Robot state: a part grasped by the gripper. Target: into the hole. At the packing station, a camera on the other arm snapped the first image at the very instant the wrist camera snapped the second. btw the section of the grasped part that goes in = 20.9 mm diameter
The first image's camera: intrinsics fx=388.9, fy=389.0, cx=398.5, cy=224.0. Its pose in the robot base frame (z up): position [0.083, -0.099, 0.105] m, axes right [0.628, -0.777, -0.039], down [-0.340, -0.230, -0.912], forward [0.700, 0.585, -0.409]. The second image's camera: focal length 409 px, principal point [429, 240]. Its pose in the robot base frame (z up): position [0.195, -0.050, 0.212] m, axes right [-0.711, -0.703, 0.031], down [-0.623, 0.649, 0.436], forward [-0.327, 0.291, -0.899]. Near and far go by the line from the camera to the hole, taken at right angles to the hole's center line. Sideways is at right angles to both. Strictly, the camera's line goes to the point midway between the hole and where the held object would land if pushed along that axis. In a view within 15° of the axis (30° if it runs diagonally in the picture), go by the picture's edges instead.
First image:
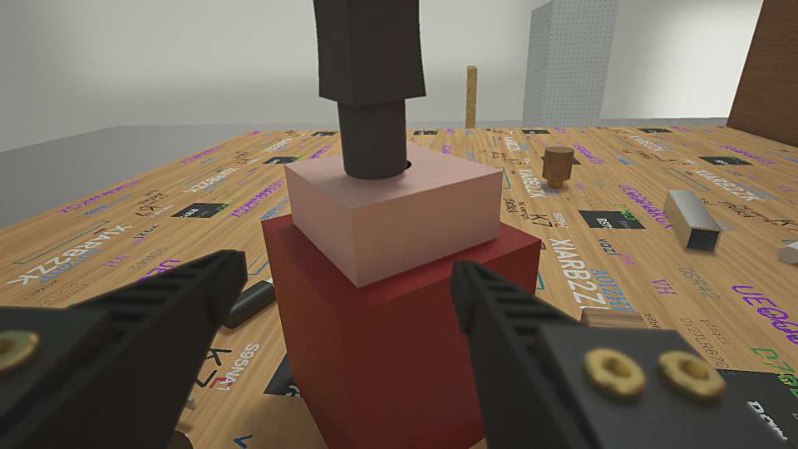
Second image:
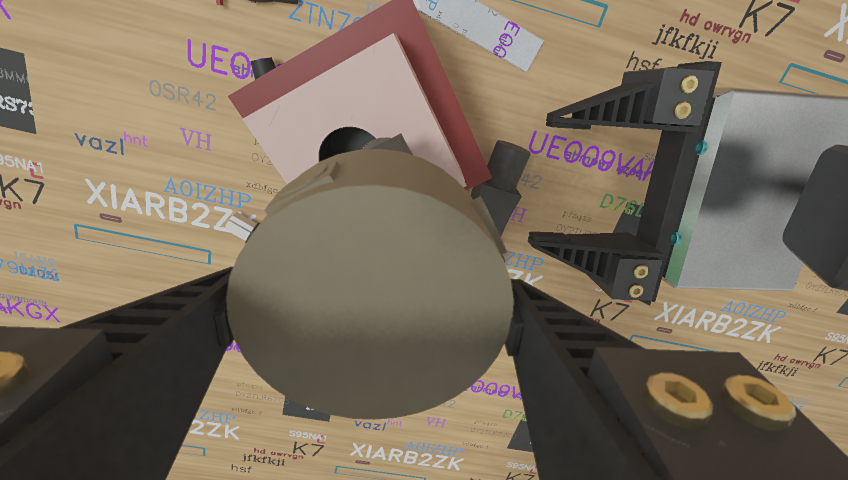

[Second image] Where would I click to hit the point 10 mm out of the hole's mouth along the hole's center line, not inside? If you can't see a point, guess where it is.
[347, 168]
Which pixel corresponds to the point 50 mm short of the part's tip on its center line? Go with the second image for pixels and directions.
[382, 222]
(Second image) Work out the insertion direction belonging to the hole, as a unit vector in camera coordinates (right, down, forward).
[-0.03, -0.44, 0.90]
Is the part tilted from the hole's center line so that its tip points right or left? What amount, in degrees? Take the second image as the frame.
Left, 2.3°
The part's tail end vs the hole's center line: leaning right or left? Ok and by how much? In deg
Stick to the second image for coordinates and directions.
Right, 2.3°
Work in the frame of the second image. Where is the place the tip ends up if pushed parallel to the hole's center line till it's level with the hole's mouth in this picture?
[386, 164]
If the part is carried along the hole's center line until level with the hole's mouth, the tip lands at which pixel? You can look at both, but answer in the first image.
[376, 175]
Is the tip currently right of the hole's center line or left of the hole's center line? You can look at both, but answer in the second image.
Right
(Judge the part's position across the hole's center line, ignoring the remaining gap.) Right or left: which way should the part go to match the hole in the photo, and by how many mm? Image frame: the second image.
Left, 11.9 mm
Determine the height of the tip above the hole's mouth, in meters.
0.0021 m
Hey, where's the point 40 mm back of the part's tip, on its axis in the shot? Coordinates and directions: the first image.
[366, 35]
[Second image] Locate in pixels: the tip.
[386, 166]
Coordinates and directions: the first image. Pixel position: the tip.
[375, 169]
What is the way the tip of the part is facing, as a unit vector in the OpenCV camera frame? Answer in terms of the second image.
[-0.07, -0.44, 0.90]
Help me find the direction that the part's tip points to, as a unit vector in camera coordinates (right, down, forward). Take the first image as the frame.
[0.04, 0.89, 0.45]
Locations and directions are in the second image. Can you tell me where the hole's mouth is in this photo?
[352, 160]
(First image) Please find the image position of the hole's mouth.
[379, 165]
